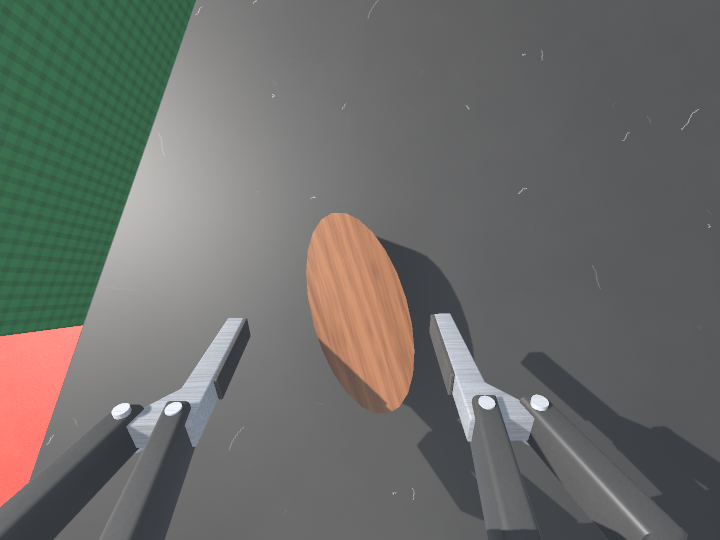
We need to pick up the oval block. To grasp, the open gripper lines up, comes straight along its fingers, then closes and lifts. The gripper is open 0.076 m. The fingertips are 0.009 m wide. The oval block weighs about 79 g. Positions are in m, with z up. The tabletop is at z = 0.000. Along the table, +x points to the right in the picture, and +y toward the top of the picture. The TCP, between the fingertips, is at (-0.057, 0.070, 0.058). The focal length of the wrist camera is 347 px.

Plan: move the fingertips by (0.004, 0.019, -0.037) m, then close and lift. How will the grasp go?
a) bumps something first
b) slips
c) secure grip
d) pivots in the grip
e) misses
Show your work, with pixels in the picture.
Open fingertips: (280, 282) and (423, 279)
Their height above the table: 0.021 m
Way in: clear.
The fingers overlap it by 0.021 m from their tips.
Width at the pads: 0.048 m
Once gripped, the pads press on it about 10° from head-on.
Weight: about 79 g
Center of mass: (360, 309)
The pads can hold that.
Answer: c
